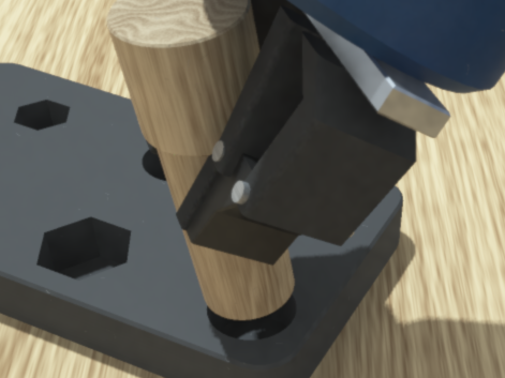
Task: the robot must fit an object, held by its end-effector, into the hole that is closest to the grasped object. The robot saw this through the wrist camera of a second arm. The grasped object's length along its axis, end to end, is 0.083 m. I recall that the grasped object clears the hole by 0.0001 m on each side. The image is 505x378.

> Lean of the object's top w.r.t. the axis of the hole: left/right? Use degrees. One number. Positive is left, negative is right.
7

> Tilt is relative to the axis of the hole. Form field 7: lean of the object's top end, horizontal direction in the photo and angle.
Left, 7°

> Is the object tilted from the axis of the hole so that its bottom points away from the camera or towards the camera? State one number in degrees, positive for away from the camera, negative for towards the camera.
2

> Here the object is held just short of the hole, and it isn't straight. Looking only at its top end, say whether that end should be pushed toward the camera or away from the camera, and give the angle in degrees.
Away from the camera, 2°

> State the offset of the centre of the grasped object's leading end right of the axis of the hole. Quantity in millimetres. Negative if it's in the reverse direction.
0

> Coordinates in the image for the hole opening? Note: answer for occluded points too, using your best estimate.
(251, 307)

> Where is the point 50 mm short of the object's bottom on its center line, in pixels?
(211, 138)

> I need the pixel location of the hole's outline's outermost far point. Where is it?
(249, 278)

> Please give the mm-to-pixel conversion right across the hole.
3.5

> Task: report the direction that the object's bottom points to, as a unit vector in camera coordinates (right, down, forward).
[0.04, 0.65, 0.76]

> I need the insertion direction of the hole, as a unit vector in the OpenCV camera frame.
[-0.08, 0.68, 0.73]

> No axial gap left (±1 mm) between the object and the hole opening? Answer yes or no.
no

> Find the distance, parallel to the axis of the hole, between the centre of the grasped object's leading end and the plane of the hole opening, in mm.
10 mm

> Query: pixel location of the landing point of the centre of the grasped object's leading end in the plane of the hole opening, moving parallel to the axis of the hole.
(250, 311)

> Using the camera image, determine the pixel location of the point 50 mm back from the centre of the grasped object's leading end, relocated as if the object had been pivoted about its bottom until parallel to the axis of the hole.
(238, 133)

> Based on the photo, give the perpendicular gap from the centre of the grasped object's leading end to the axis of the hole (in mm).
2 mm
